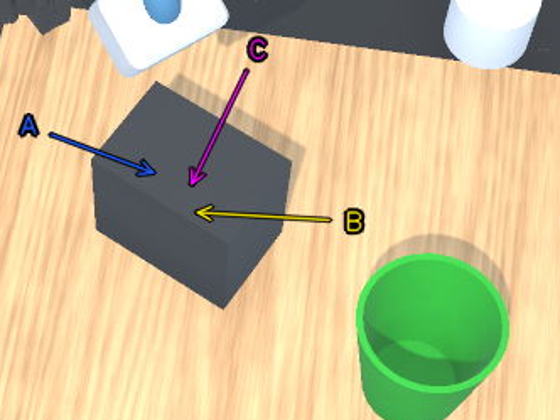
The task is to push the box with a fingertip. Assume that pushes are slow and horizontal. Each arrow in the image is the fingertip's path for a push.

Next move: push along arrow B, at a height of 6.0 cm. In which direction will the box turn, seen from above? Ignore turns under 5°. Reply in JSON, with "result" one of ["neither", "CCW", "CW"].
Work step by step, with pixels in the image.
The push goes from [329, 220] to [197, 212].
In the image, it goes mostly left.
The center of mass is at [190, 196]. Projected to the push's height, it's at [190, 177].
The push's line passes below the center of mass.
Pushing left, below the center of mass, turns it clockwise.
Answer: {"result": "CW"}
